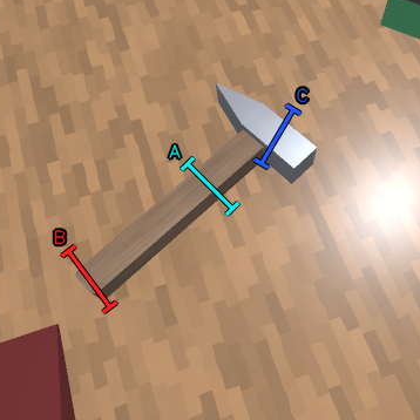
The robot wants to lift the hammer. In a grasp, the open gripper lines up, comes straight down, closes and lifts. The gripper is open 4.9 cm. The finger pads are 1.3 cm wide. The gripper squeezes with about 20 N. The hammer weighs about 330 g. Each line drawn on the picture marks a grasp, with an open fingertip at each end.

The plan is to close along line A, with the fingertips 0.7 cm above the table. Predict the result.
It's held firmly, and lifts cleanly.
